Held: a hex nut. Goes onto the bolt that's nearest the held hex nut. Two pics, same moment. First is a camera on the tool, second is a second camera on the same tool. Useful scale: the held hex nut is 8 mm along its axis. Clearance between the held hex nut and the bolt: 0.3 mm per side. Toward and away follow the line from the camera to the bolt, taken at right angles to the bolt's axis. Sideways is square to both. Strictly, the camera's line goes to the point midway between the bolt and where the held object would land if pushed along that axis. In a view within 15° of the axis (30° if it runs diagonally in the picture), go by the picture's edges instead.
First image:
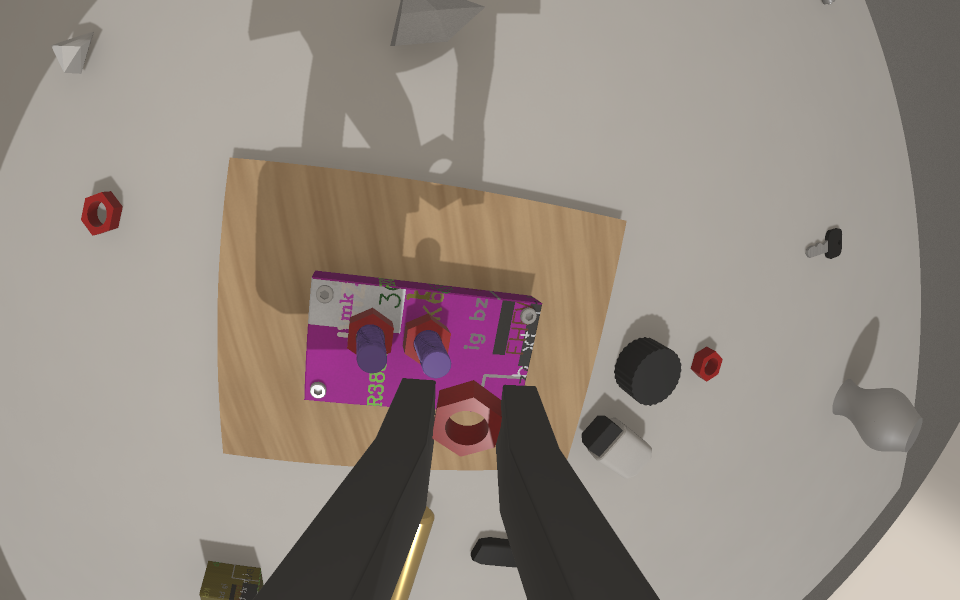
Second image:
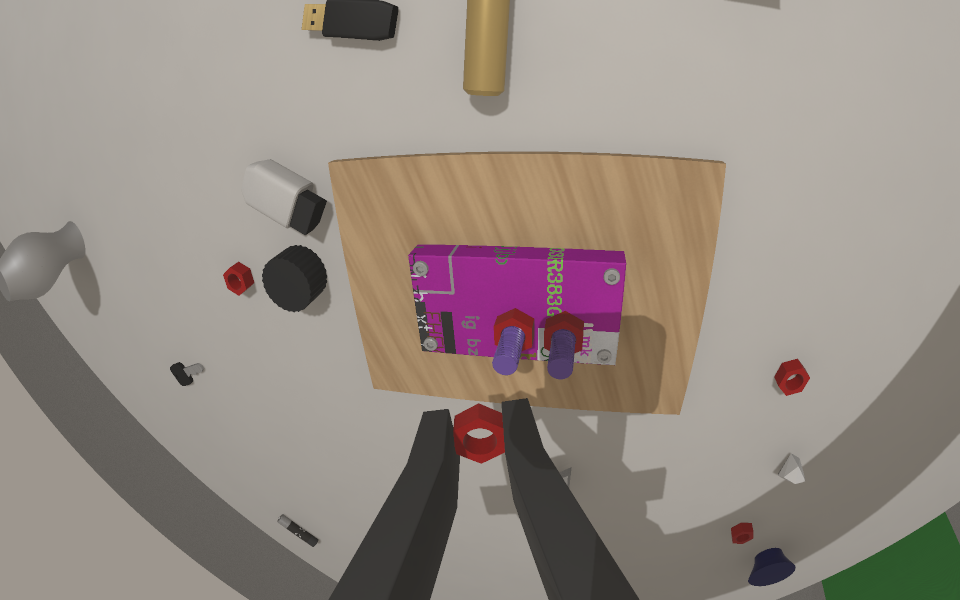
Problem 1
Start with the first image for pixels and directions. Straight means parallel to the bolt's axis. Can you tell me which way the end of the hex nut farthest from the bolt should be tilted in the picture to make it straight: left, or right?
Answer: Right
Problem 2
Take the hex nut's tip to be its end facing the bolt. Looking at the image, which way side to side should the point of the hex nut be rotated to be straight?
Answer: Left
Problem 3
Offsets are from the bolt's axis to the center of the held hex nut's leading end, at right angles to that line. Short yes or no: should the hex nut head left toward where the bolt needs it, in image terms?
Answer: Yes
